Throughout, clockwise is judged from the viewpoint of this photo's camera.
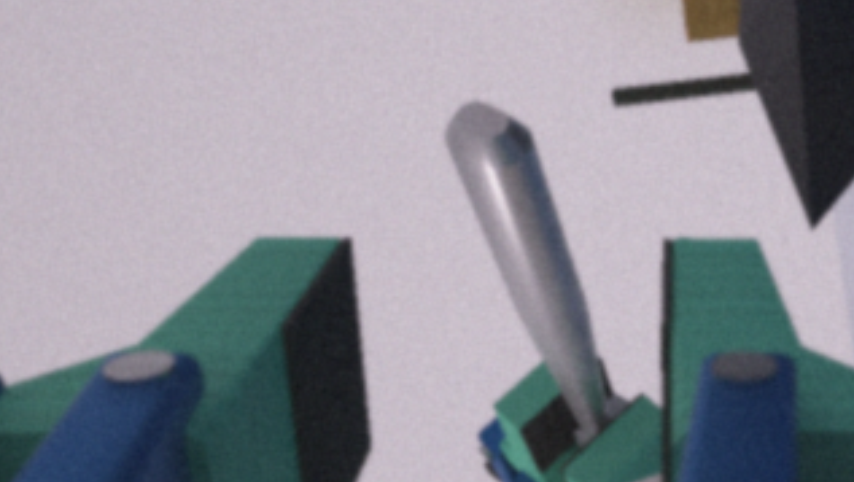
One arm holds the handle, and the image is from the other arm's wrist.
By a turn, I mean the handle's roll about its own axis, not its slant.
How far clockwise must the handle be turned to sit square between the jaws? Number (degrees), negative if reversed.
+12

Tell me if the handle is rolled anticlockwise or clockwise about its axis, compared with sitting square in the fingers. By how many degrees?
anticlockwise, 12°
